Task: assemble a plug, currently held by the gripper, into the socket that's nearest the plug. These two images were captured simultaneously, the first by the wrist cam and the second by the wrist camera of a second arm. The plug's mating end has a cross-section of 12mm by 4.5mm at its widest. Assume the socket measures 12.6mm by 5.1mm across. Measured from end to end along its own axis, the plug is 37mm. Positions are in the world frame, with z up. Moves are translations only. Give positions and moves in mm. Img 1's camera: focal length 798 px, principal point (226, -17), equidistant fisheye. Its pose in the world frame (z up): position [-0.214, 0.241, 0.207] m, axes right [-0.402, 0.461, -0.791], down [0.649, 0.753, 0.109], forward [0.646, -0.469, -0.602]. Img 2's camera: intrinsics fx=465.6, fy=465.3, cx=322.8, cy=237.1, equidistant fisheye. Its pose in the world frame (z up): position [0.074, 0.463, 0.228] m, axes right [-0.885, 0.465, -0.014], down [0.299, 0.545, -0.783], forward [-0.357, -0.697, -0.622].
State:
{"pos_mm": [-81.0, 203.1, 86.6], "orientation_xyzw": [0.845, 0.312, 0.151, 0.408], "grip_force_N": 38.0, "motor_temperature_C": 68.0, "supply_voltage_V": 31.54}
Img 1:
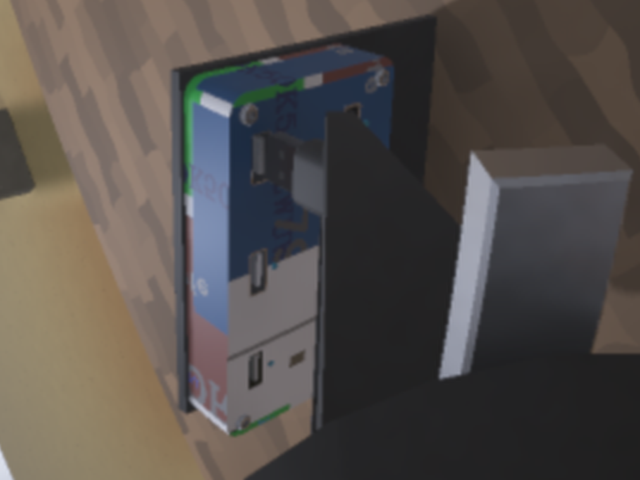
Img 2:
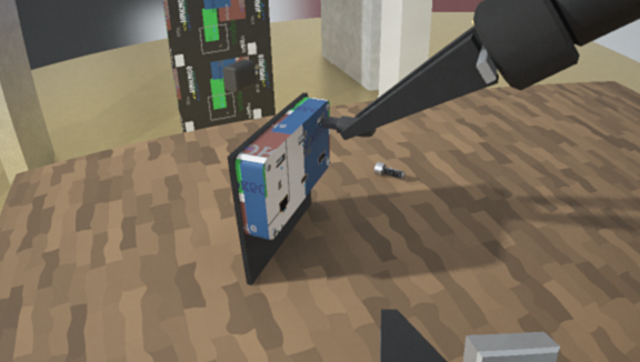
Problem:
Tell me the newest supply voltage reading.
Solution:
31.54 V
